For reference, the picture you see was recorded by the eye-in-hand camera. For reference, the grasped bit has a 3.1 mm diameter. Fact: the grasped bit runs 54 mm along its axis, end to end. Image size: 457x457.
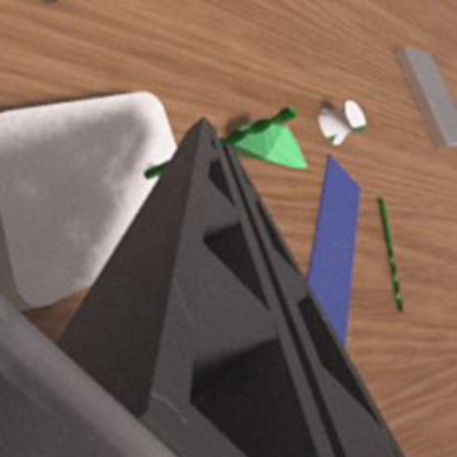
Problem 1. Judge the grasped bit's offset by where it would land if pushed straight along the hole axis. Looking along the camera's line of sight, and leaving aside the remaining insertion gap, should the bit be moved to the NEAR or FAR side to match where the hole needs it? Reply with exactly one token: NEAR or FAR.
FAR
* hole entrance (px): x=151, y=168
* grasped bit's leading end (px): x=147, y=175
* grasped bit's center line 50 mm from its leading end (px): x=281, y=116
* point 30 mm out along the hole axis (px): x=217, y=139
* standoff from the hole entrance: 10 mm
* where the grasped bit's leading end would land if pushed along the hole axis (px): x=127, y=183
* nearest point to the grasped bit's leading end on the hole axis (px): x=171, y=159
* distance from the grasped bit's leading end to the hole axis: 11 mm
